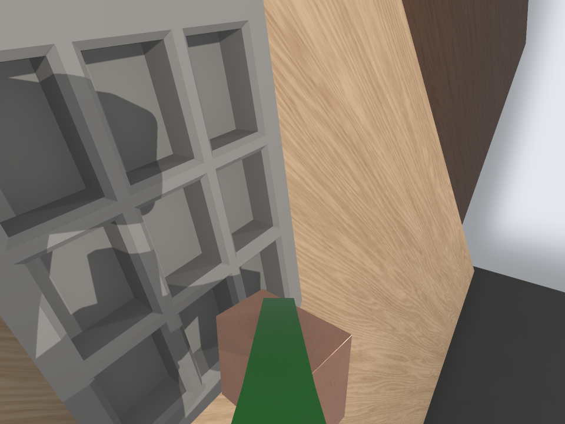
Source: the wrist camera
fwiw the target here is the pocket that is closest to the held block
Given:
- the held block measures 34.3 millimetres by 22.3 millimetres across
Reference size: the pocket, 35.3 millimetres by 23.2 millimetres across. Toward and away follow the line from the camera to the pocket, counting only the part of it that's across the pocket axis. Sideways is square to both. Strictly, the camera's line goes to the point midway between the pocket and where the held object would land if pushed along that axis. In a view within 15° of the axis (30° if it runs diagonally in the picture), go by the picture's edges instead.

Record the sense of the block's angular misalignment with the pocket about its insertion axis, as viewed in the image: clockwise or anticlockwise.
clockwise

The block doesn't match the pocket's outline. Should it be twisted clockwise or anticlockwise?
anticlockwise

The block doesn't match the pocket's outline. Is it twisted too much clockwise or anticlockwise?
clockwise

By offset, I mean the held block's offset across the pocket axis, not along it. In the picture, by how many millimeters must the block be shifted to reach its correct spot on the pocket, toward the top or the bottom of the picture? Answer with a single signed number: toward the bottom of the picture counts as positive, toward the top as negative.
+1.9 mm

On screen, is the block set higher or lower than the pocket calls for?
higher

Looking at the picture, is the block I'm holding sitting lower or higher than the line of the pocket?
higher

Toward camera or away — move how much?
1.9 mm away from the camera.

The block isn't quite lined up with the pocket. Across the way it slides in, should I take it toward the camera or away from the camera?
away

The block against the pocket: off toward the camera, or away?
toward the camera
